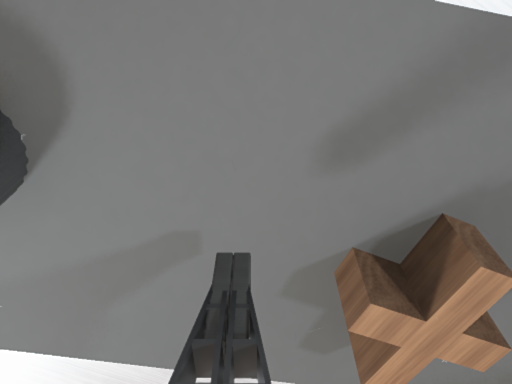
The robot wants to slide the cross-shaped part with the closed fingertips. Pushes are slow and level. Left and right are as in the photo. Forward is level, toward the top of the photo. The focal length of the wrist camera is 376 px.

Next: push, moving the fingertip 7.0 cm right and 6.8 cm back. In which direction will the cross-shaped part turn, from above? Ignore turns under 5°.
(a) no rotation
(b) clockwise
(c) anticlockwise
c

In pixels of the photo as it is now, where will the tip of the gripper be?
(389, 376)

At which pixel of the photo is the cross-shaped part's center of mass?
(416, 308)

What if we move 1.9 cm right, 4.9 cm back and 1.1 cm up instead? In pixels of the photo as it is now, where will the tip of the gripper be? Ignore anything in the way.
(282, 371)

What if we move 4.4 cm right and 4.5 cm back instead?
(338, 344)

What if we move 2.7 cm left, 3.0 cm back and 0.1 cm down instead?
(171, 318)
